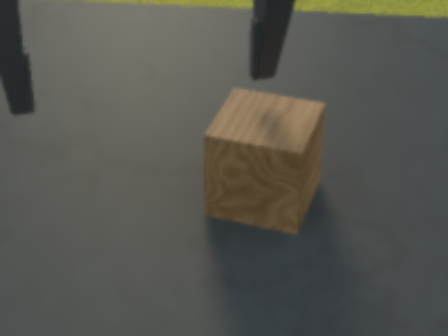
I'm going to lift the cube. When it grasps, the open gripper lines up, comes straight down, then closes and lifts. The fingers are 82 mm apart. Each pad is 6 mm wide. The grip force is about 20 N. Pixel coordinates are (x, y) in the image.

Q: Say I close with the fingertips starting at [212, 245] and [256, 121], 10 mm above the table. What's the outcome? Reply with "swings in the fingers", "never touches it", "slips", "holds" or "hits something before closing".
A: holds
